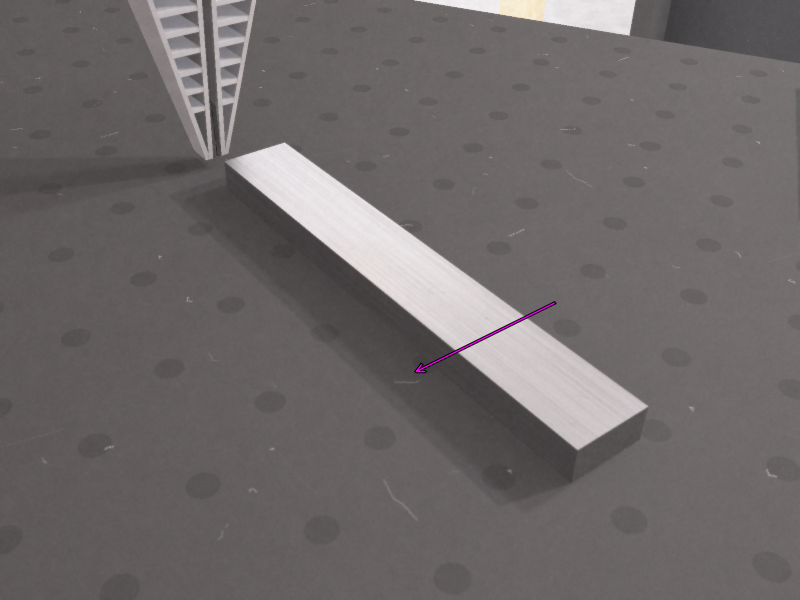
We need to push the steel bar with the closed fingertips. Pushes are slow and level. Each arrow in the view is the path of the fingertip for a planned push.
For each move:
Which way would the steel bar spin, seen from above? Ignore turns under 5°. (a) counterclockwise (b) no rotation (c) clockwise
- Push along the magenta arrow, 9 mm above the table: c
